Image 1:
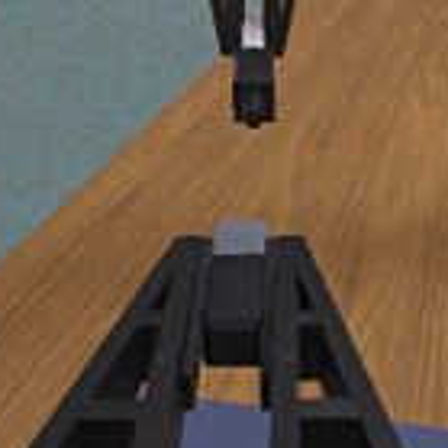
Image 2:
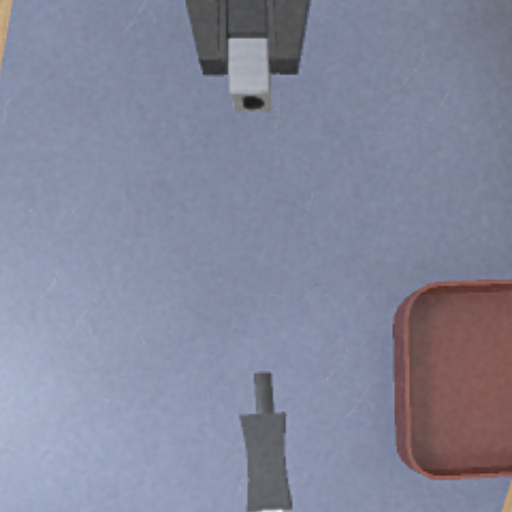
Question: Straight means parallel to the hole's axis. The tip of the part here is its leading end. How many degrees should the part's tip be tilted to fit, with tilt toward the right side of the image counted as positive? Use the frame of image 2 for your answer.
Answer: 2°
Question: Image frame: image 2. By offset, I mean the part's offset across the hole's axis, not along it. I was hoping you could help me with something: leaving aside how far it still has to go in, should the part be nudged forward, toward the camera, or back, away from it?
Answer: forward
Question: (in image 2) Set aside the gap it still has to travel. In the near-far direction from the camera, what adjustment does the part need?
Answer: Move it nearer the camera.
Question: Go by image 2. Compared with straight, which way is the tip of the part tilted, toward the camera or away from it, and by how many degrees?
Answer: Away from the camera, 2°
